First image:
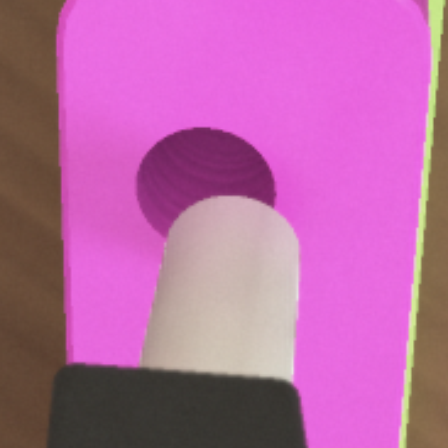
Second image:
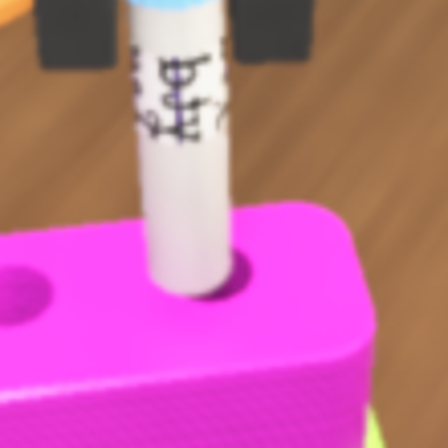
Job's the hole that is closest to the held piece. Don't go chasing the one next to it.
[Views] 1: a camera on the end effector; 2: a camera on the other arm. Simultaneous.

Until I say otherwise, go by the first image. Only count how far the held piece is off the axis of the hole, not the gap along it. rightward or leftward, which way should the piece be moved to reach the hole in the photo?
leftward
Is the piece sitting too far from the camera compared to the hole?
Yes
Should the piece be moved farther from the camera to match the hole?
No
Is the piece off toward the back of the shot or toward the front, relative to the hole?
Toward the back
